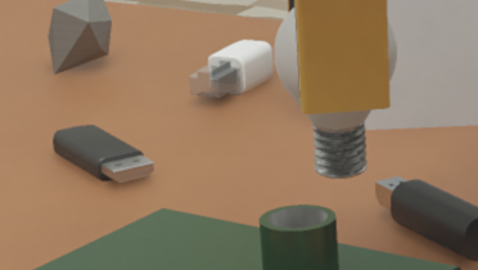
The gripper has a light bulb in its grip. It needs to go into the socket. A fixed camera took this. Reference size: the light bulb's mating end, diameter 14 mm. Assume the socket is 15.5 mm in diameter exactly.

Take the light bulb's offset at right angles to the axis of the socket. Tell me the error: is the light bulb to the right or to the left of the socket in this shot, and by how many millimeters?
To the right, 12.0 millimeters
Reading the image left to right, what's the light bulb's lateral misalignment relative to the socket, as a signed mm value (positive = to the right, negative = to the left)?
+12.0 mm
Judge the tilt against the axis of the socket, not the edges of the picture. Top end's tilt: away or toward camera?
toward
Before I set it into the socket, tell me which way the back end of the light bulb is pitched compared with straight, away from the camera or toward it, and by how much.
Toward the camera by 5.1°
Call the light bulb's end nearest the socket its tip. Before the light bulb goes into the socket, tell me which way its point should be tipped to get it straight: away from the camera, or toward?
Toward
